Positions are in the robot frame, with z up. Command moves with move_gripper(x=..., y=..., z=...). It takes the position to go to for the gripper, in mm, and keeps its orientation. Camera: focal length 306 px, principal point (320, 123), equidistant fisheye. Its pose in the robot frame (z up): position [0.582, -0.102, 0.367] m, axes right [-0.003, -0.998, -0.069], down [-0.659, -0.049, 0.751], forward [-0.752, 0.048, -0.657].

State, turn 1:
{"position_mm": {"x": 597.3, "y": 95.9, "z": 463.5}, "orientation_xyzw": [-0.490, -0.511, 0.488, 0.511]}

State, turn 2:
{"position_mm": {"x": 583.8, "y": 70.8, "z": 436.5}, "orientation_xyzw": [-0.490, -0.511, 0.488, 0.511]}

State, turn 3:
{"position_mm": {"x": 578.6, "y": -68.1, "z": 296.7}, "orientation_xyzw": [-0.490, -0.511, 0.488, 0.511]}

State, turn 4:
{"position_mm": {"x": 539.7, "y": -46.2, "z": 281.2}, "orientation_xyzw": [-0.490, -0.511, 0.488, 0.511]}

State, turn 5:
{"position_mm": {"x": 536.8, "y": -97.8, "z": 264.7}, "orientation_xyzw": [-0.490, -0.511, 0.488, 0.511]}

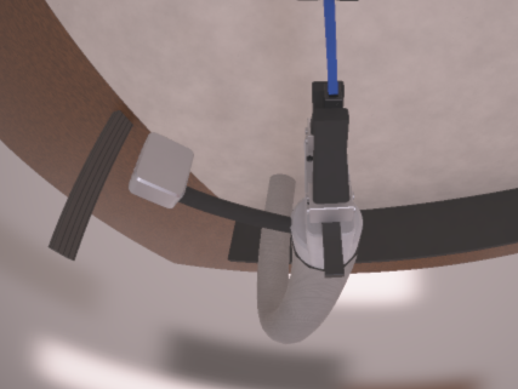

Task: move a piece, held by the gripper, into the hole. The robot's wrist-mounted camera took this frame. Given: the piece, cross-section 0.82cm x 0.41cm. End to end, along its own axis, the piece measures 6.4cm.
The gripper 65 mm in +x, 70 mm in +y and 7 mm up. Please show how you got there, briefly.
Now at {"x": 536.8, "y": -97.8, "z": 264.7}
Move by {"x": 65.0, "y": 70.0, "z": 7.0}
x: 536.8 + 65.0 = 601.8
y: -97.8 + 70.0 = -27.8
z: 264.7 + 7.0 = 271.7
Final answer: move_gripper(x=601.8, y=-27.8, z=271.7)
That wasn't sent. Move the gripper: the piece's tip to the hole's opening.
move_gripper(x=532.7, y=-97.6, z=261.8)
